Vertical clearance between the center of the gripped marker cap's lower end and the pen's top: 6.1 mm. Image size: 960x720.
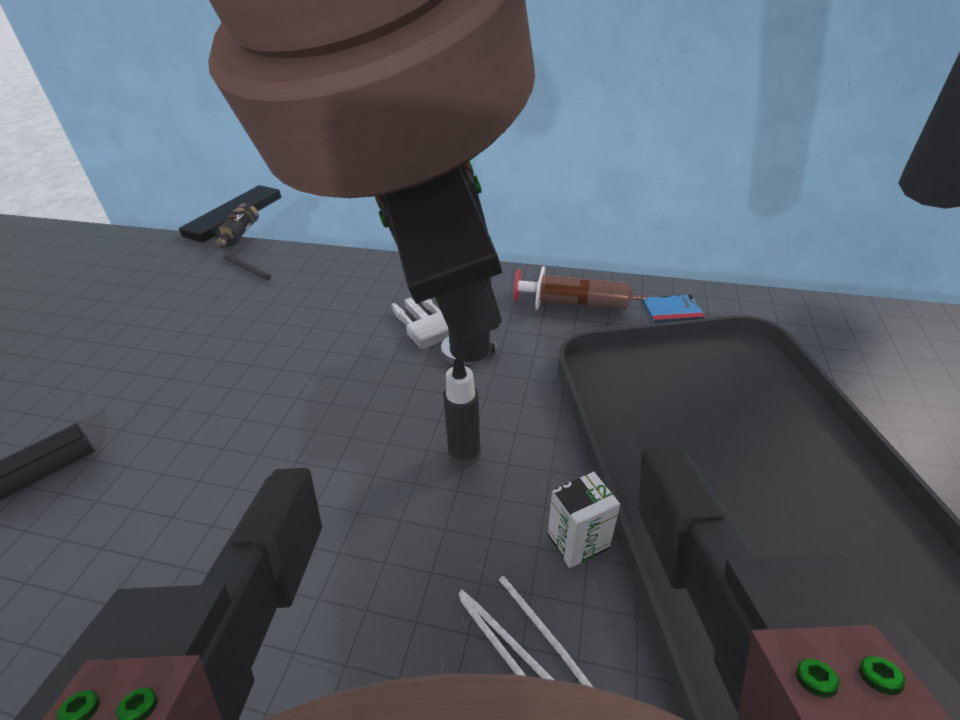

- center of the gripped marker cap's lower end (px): x=469, y=348
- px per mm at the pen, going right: 2.4
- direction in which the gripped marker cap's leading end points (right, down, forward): [0.02, 0.72, 0.69]
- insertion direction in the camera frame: [0.03, 0.75, 0.66]
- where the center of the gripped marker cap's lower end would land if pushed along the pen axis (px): x=470, y=359

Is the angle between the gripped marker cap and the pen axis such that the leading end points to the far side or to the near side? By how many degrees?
3 degrees to the far side

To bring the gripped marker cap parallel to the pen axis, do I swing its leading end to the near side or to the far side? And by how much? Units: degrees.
3 degrees to the near side
